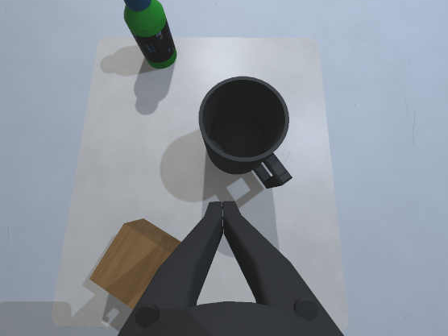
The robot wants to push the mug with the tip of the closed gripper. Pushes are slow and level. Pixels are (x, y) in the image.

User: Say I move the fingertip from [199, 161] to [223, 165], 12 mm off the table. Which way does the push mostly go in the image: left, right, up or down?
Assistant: right

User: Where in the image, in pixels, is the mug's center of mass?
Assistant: [242, 139]

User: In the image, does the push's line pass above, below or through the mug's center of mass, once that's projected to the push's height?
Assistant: Below it

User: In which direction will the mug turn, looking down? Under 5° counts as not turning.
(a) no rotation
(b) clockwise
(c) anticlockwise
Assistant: c
